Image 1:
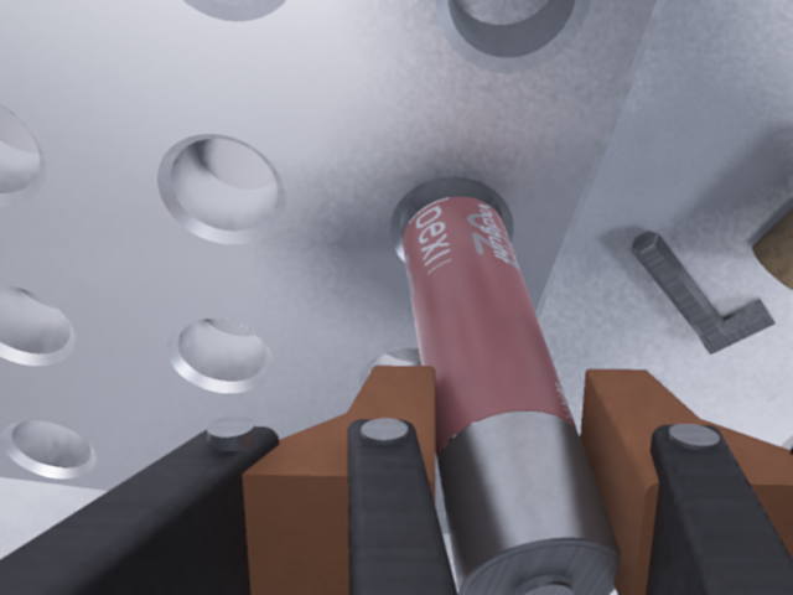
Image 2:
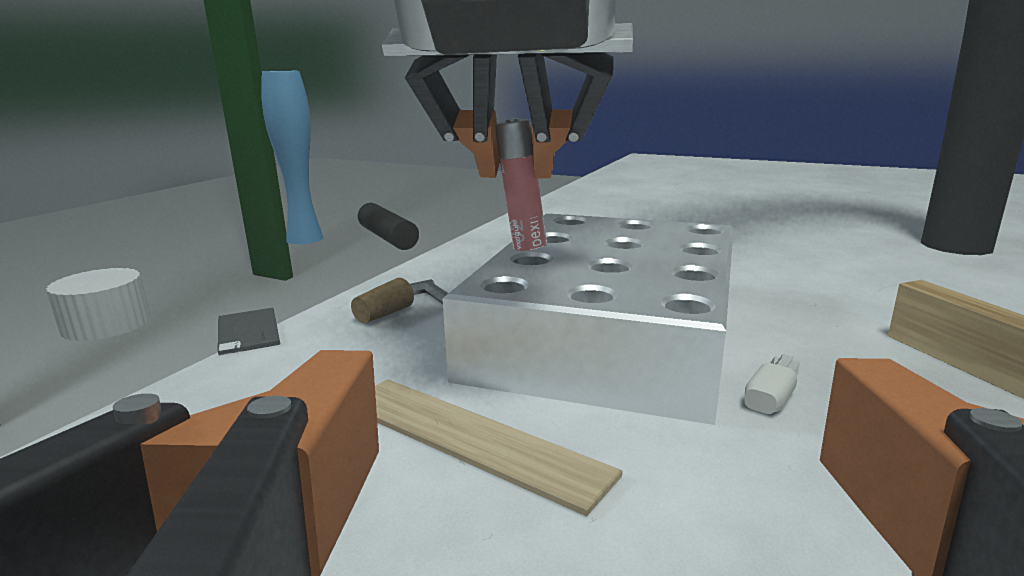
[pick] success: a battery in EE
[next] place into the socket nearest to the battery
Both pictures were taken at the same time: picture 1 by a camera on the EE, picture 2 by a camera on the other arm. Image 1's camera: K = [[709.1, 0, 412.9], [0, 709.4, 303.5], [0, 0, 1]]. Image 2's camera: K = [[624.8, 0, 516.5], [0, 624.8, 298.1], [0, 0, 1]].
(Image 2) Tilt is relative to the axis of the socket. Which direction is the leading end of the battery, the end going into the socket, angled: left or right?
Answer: right
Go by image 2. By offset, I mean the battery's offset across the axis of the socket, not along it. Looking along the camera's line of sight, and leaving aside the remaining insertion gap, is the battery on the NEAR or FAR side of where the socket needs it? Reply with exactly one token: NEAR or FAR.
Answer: NEAR
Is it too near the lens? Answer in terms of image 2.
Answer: Yes
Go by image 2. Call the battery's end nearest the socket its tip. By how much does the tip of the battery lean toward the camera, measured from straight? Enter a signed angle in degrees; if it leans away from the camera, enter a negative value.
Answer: 2°
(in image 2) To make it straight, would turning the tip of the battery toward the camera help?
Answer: No
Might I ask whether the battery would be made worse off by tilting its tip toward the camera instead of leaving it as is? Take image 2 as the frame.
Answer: Yes
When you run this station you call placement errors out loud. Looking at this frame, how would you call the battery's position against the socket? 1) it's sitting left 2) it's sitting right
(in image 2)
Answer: 1
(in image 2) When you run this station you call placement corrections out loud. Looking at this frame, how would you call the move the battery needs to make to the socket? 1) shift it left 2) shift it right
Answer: 2
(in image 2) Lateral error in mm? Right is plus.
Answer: -0.6 mm
